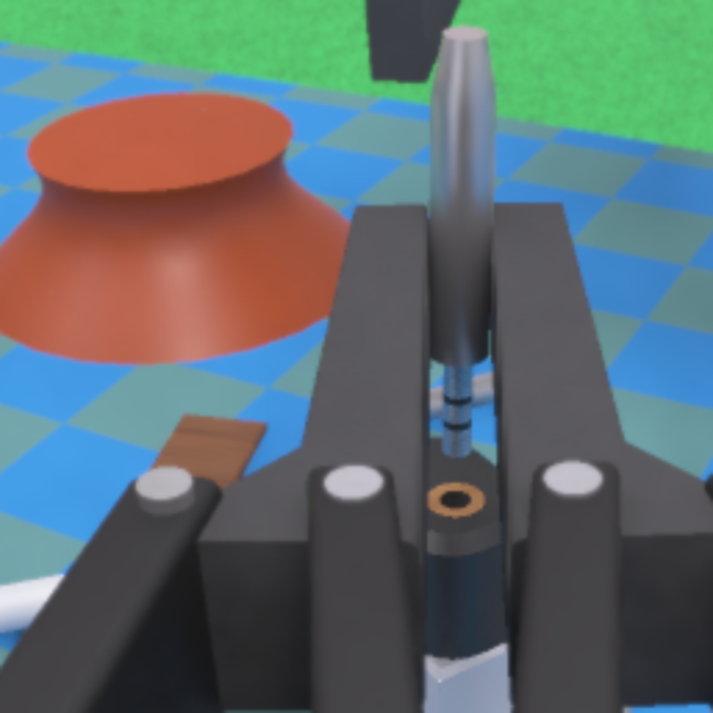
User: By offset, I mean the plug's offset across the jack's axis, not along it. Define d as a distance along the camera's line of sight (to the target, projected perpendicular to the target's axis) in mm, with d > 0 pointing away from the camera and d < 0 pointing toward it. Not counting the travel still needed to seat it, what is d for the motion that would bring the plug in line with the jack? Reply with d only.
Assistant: 7.2
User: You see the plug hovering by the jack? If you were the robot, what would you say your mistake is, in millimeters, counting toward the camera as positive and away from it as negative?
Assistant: +7.2 mm
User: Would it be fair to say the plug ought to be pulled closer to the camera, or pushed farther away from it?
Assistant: pushed
